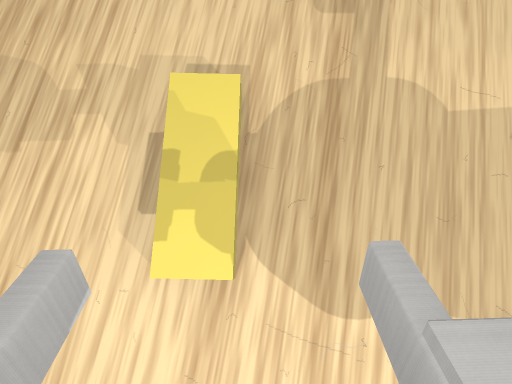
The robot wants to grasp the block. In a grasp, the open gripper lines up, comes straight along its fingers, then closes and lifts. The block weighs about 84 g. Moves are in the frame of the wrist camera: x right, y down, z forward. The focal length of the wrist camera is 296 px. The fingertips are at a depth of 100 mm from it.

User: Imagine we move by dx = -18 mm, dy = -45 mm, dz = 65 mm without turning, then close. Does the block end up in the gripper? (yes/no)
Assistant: yes

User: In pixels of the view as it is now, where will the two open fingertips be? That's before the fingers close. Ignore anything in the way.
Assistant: [120, 157] and [288, 153]

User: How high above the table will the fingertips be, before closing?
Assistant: 13 mm

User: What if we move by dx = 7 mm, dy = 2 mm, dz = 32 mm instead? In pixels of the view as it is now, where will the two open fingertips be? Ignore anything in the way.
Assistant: [143, 255] and [352, 249]

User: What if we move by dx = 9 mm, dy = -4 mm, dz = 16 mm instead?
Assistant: [131, 247] and [369, 240]
